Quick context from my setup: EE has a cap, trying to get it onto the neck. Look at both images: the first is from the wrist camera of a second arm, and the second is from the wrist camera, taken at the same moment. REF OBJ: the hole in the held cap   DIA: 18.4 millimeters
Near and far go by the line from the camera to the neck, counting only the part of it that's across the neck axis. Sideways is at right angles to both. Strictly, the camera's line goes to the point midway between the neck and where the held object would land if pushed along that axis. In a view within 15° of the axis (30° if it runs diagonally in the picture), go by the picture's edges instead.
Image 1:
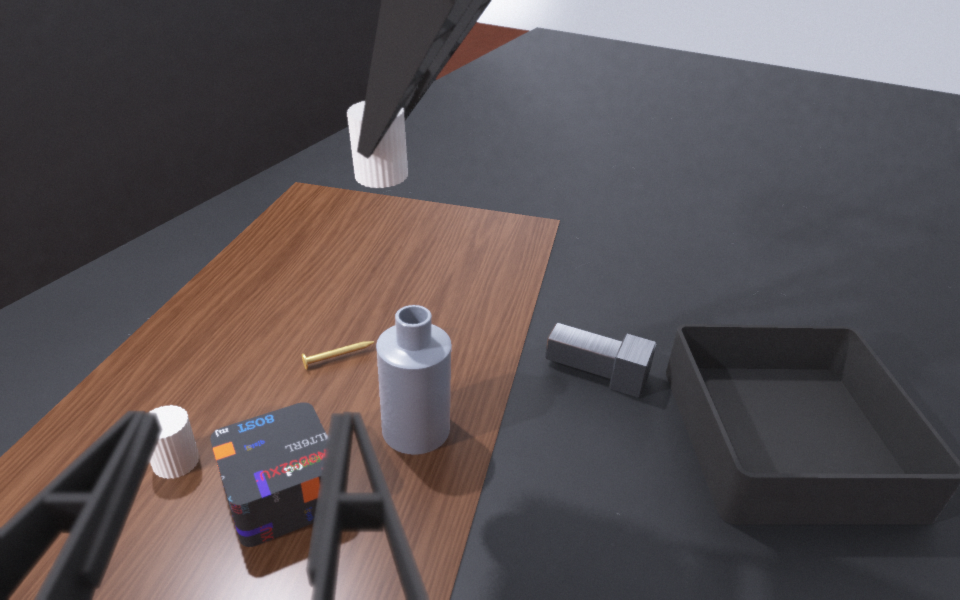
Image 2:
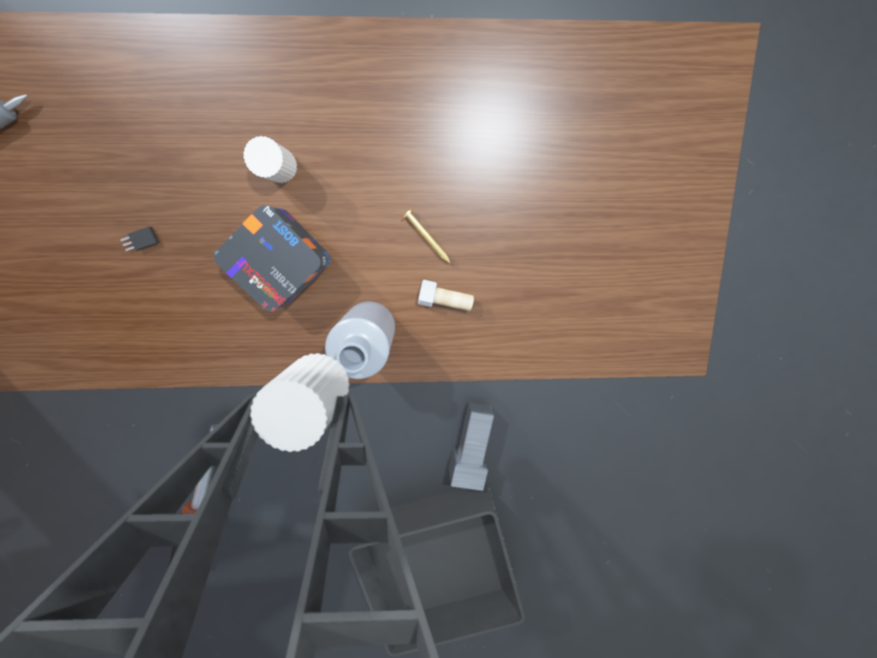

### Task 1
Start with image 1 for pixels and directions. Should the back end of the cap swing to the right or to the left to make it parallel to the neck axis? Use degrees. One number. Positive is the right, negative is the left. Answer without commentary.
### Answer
2.3
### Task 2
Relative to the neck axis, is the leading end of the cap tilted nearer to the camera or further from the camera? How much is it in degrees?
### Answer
Further, 2.5°
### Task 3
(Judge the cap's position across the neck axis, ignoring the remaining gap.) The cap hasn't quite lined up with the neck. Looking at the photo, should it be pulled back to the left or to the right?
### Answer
It should be pulled back to the right.
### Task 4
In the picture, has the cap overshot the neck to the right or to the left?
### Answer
It has overshot to the left.
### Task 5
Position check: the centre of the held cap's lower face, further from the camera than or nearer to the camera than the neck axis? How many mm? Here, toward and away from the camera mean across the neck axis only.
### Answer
Further, 4.8 mm
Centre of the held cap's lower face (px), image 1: [381, 175]
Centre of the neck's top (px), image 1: [413, 315]
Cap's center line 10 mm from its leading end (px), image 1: [379, 154]
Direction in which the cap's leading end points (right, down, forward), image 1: [0.00, 0.79, 0.62]
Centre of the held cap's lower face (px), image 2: [318, 383]
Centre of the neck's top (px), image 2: [352, 358]
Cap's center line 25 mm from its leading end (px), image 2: [294, 410]
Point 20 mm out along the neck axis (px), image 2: [345, 369]
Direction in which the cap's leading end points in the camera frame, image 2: [0.01, -0.21, 0.98]
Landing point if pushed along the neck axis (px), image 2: [351, 335]
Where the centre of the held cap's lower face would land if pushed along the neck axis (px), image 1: [388, 310]
